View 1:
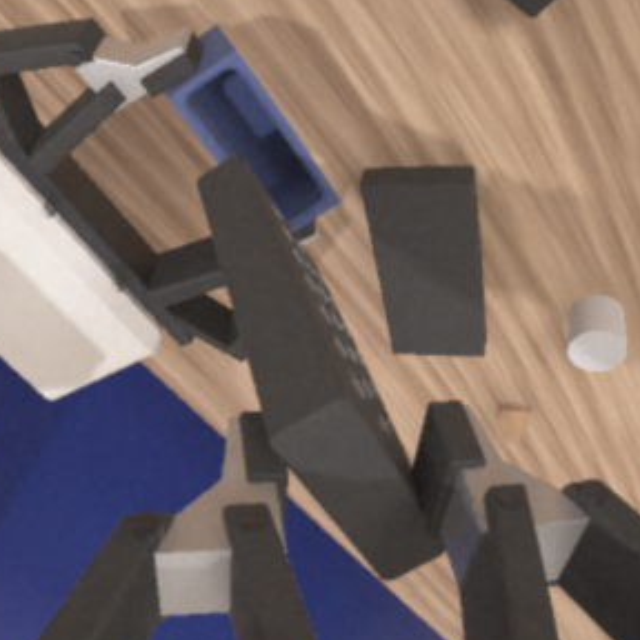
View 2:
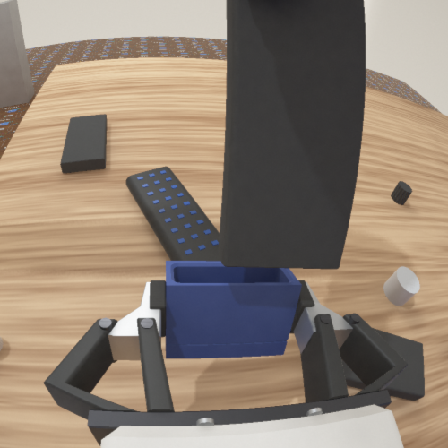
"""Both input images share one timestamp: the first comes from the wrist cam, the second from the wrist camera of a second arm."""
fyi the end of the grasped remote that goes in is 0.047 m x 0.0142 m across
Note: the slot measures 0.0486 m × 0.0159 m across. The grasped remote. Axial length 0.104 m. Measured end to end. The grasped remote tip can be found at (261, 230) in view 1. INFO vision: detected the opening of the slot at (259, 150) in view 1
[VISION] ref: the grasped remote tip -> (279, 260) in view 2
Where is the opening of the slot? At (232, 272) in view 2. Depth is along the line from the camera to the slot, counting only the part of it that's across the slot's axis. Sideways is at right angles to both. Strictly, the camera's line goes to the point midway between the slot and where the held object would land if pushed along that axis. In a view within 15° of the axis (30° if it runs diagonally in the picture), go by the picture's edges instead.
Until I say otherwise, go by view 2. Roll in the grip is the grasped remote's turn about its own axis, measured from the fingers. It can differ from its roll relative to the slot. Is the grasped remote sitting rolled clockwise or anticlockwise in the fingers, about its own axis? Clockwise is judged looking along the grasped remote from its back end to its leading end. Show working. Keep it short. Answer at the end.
Across its leading end, its midline runs from (221, 259) to (331, 262)
Square in the fingers, that would run from (225, 246) to (337, 276)
So it's rolled about 32° anticlockwise
Answer: anticlockwise
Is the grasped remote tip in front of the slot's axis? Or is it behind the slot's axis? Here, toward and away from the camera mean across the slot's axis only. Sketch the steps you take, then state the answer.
View 2: leading end at (279, 260), slot at (232, 272)
View 1: leading end at (261, 230), slot at (259, 150)
Let g be the gap along the axis, d the offset away from view 2's camera, and s the offset to the right in view 2
s ≈ 18.4 mm
In view 2 it looks 6.6 mm out along the axis: 0.9 g + 0.44 d - 0.03 s = 6.6
In view 1 it looks -9.6 mm across the axis (right is positive): 0.98 d - 0.2 s = -9.6
Solving: g = 10.9 mm, d = -6.0 mm
Answer: in front
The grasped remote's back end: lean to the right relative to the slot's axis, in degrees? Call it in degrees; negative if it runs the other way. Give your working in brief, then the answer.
Leading end at (279, 260)
50 mm back along its center line: (295, 125)
If it were straight, that would be at (295, 125)
The difference has a component of 0.0 px to the right
At about 2.92 px/mm, that's 0.0 / 2.92 = 0.0 mm
Its back end leans asin(0.0 / 50) = 0° that way
Answer: 0
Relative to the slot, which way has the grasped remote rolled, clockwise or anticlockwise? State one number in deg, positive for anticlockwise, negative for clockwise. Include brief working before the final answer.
Across its leading end, its midline runs from (221, 259) to (331, 262)
Matched to the slot, that would run from (221, 259) to (330, 261)
So it's rolled about 2° clockwise
Answer: -2
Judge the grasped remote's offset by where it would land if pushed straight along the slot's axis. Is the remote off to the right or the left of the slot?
It's off to the right.
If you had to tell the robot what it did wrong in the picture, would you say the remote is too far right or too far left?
I'd say it's too far right.
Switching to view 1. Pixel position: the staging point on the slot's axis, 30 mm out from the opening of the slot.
(281, 192)
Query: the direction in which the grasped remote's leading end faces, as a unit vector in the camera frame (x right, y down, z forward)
[-0.09, -0.62, 0.78]
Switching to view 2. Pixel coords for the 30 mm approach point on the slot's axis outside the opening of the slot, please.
(238, 202)
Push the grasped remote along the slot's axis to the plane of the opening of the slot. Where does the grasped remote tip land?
(275, 285)
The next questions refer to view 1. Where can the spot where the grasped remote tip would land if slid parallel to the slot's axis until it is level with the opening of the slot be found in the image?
(254, 214)
